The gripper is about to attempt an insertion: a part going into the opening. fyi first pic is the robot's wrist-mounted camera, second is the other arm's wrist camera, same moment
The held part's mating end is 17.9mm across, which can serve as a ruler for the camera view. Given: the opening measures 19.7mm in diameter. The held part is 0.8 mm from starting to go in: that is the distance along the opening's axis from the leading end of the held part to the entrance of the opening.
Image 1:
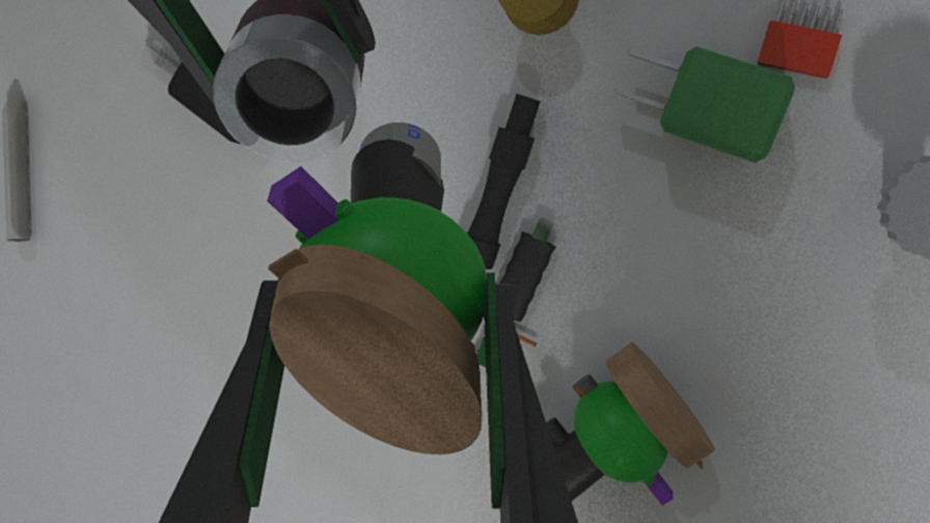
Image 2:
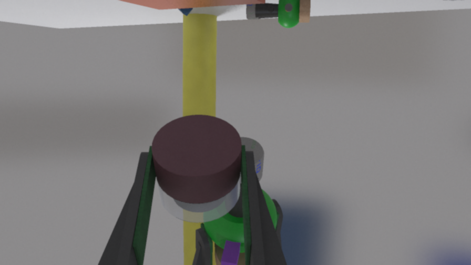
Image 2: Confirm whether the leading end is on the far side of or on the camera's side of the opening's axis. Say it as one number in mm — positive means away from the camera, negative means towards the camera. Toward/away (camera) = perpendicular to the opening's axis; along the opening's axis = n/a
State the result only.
+20.8
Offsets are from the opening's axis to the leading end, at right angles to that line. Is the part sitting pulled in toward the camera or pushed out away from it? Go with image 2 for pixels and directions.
Pushed out away from the camera, 20.8 mm.
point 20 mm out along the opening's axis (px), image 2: [201, 222]
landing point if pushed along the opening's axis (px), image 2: [242, 149]
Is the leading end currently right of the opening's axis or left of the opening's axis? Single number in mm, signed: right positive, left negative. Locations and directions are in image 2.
+16.7
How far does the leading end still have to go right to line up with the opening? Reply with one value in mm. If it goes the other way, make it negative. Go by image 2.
-16.7
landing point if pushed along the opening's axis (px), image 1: [400, 154]
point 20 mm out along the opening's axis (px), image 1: [269, 155]
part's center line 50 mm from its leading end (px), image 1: [387, 314]
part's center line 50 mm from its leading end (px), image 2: [239, 223]
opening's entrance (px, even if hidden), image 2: [199, 189]
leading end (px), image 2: [242, 151]
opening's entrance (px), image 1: [285, 103]
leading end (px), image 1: [400, 156]
